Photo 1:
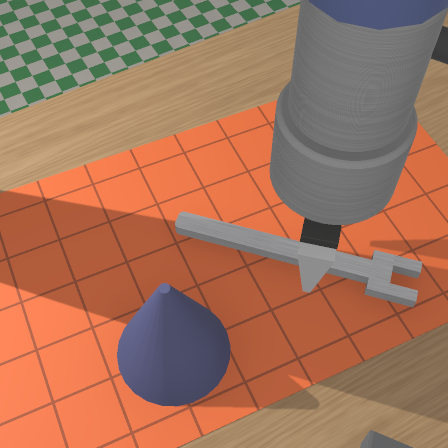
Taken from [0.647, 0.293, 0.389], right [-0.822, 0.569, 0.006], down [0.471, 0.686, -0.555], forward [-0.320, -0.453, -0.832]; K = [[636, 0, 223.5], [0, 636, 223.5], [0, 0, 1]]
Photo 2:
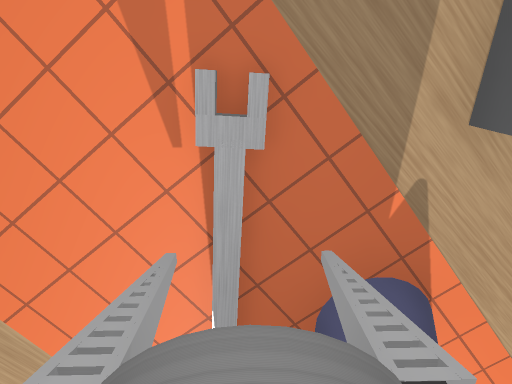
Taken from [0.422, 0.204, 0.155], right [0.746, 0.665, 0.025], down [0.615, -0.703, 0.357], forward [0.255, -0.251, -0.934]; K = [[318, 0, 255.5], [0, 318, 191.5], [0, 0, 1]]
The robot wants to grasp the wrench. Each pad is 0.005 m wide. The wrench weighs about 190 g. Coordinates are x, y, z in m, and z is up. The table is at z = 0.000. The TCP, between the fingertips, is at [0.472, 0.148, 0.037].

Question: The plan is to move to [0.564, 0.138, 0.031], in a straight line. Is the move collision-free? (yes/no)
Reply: no

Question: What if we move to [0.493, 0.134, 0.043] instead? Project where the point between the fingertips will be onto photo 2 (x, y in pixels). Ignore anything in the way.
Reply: [263, 312]

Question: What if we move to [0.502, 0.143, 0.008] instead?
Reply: [284, 265]
